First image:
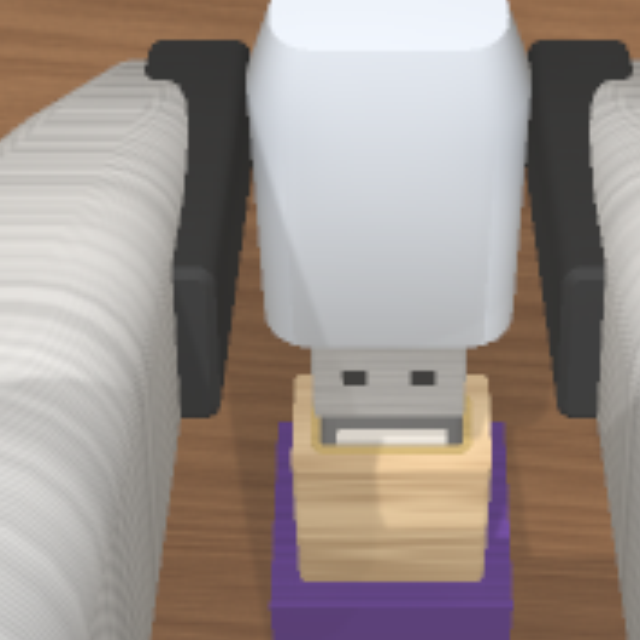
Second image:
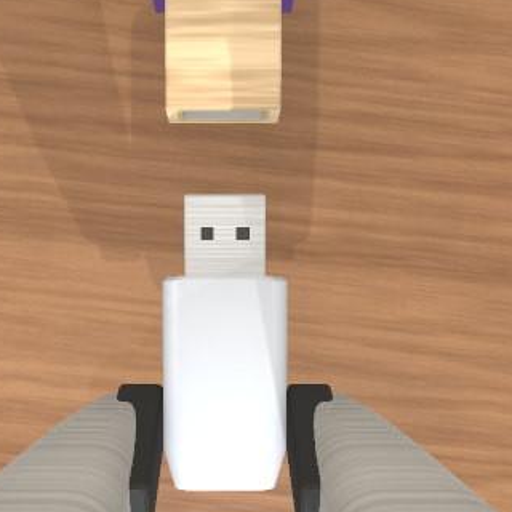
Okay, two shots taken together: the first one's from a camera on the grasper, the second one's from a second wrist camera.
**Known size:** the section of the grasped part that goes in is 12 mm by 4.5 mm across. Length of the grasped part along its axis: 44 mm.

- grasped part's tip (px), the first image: (388, 393)
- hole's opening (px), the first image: (391, 421)
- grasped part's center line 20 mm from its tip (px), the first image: (388, 241)
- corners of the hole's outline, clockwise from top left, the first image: (321, 397), (461, 397), (463, 446), (320, 446)
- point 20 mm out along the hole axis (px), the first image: (391, 286)
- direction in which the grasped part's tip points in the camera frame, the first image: [0.00, 0.67, 0.74]
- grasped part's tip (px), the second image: (224, 196)
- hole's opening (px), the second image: (223, 115)
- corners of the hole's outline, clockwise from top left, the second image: (182, 110), (264, 110), (262, 119), (183, 119)
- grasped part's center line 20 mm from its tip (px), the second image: (224, 331)
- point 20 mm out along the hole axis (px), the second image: (223, 245)
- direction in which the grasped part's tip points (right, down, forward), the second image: [0.00, -1.00, -0.09]
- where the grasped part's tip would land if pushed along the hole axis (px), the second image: (224, 104)
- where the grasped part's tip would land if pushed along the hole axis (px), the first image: (388, 480)

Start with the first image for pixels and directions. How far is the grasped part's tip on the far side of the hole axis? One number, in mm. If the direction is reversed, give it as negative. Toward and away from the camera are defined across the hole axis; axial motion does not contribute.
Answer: -6

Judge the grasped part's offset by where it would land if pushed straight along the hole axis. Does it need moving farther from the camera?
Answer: Yes.

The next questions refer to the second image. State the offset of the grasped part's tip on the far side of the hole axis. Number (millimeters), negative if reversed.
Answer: -6

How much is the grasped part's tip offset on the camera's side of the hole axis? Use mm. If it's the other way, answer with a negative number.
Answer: 6
